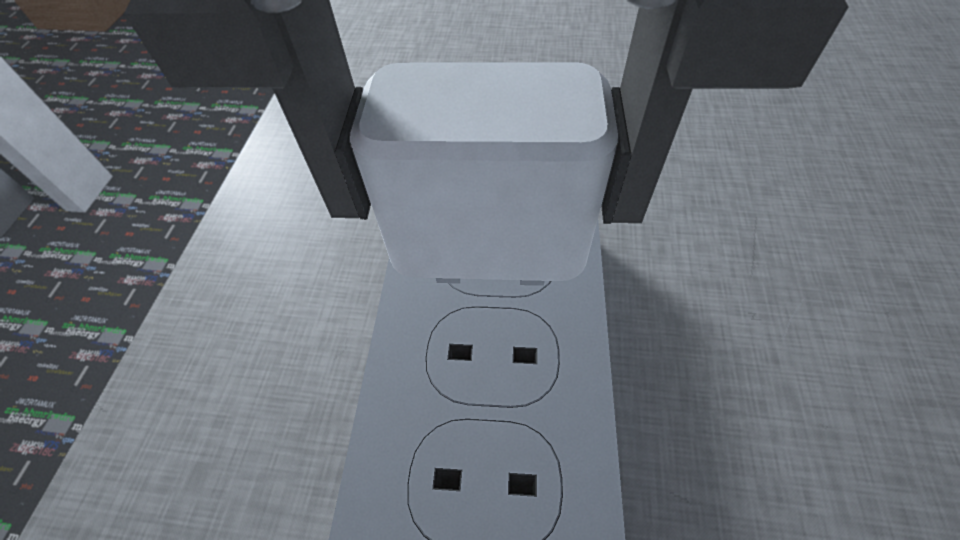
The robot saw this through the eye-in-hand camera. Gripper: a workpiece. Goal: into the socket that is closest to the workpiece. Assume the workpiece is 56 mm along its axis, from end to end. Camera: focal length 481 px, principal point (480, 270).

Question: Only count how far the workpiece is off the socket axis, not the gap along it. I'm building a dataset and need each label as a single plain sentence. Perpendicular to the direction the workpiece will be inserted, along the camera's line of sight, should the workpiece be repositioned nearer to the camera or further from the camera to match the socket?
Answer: It should be repositioned nearer to the camera.
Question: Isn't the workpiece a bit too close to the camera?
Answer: No
